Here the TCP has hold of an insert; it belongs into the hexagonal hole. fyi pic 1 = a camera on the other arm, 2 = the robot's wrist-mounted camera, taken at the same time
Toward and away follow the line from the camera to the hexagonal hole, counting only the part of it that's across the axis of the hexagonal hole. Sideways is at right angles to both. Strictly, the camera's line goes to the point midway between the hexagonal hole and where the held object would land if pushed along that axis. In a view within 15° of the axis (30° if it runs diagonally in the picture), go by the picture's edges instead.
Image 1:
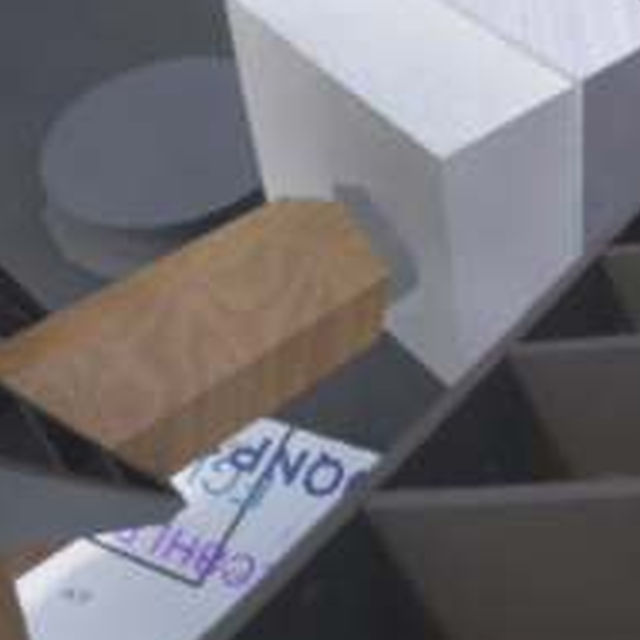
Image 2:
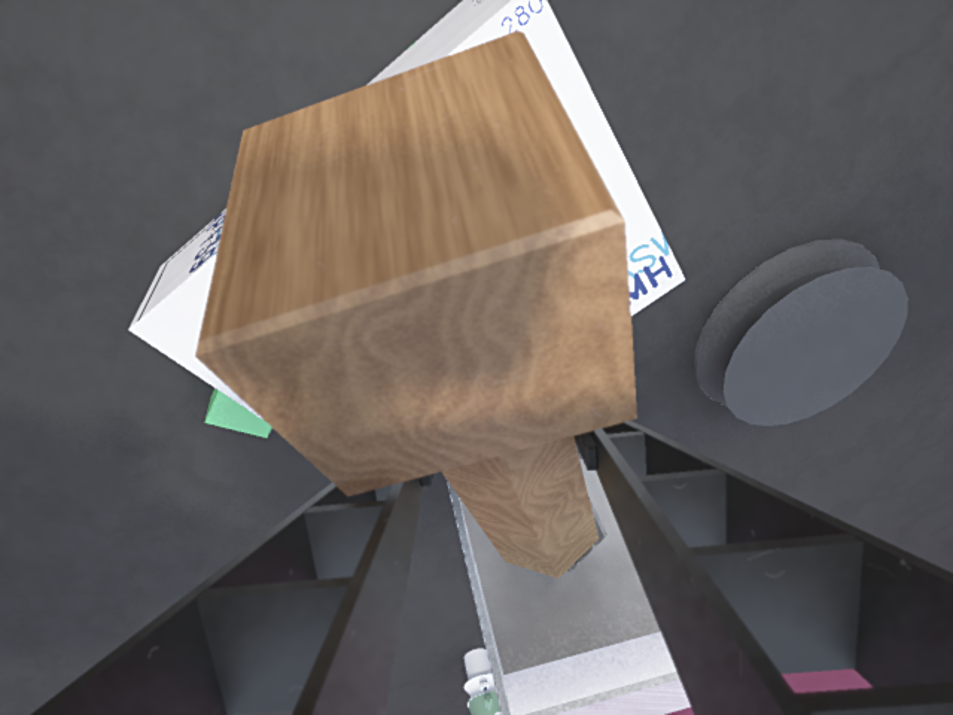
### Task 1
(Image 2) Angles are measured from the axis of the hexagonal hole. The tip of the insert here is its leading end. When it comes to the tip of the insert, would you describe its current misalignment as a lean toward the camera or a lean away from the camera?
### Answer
Away
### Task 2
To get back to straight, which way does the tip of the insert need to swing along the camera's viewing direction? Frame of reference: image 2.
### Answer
Toward the camera
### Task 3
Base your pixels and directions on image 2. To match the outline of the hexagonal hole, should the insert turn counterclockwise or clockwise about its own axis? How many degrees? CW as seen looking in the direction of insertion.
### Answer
6.1° counterclockwise
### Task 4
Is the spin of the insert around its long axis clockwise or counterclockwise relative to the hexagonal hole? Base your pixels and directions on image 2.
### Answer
clockwise
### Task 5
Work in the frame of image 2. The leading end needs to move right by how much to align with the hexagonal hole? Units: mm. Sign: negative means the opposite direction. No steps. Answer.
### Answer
2
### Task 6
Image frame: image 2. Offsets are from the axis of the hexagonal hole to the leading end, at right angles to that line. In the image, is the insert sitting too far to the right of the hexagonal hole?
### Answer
No
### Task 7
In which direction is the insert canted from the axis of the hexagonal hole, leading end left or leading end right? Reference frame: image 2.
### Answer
right
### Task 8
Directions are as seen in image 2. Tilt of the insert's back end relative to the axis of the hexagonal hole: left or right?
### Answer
left
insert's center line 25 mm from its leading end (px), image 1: [237, 321]
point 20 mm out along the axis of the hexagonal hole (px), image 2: [550, 484]
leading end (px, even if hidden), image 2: [545, 525]
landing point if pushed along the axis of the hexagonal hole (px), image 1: [382, 236]
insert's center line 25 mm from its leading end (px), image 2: [531, 492]
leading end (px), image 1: [335, 263]
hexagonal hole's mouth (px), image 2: [552, 523]
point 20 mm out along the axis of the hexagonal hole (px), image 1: [291, 301]
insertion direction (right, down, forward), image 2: [0.12, 0.78, 0.62]
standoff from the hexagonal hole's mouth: 11 mm
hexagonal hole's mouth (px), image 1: [374, 252]
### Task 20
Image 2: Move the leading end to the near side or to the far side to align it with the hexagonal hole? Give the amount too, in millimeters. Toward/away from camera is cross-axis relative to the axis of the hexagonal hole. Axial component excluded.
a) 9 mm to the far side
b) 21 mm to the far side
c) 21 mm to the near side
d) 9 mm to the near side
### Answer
a
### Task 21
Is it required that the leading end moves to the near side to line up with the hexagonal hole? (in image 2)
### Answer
no
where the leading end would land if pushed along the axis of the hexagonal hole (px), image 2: [546, 546]
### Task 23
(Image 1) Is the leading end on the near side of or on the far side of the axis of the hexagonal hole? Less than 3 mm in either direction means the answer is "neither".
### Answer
near side
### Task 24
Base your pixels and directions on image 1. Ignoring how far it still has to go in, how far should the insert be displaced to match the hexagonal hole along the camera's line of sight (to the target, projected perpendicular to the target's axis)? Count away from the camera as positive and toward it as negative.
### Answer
+9 mm
